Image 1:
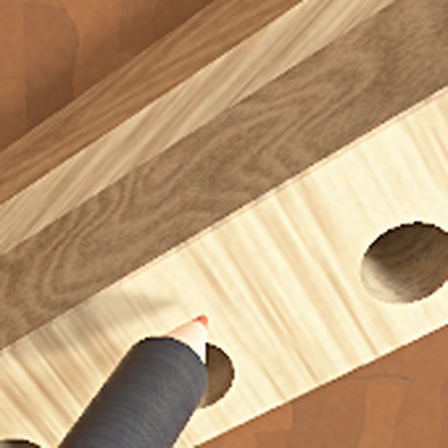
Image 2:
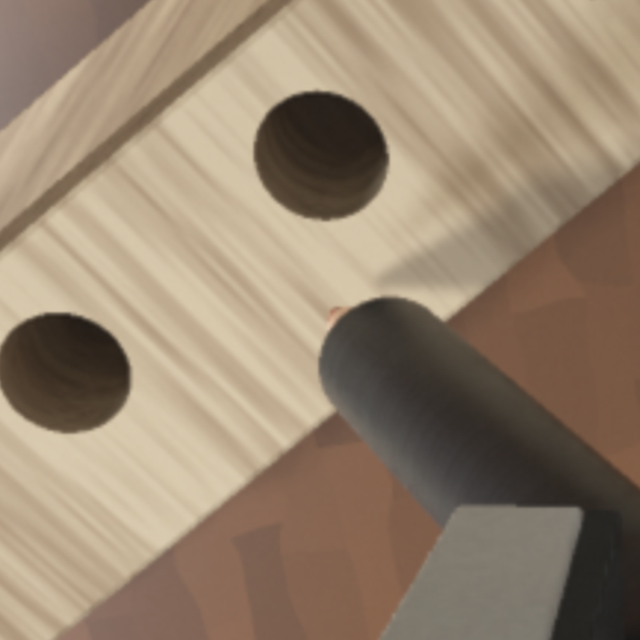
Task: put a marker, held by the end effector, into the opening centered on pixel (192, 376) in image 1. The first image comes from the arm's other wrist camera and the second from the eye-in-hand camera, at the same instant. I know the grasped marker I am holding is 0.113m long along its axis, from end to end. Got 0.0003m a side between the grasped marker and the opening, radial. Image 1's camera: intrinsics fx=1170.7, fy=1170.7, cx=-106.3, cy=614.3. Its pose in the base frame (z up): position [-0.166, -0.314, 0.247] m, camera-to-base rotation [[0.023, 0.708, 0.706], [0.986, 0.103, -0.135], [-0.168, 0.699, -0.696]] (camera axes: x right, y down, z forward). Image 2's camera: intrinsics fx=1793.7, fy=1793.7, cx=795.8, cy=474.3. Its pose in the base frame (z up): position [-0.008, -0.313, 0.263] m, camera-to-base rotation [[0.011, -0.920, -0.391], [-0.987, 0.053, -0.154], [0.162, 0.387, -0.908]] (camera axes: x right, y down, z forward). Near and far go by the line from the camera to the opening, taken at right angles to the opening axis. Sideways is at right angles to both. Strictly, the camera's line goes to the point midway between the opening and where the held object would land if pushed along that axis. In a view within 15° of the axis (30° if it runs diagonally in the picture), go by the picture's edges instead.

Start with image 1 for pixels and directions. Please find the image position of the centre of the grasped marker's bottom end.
(203, 318)

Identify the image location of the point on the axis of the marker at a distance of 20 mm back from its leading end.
(160, 382)

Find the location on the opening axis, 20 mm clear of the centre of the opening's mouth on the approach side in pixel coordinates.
(193, 446)

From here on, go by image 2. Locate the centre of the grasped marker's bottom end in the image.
(336, 313)

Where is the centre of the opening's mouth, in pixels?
(321, 156)

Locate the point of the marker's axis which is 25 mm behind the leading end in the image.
(408, 384)

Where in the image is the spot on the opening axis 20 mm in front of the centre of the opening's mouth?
(305, 203)

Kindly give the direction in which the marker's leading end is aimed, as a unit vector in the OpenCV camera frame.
[-0.48, -0.34, 0.81]

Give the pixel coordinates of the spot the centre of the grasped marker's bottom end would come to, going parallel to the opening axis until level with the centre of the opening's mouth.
(340, 294)

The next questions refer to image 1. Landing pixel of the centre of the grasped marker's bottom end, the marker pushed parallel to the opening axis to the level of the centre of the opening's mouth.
(203, 296)

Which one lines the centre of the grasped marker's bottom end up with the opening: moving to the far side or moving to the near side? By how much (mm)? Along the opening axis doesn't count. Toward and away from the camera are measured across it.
far side, 15 mm

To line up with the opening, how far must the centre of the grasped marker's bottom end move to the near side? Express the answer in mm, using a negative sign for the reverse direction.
-15

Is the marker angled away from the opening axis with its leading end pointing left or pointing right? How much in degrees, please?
right, 19°

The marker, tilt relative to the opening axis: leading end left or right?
right
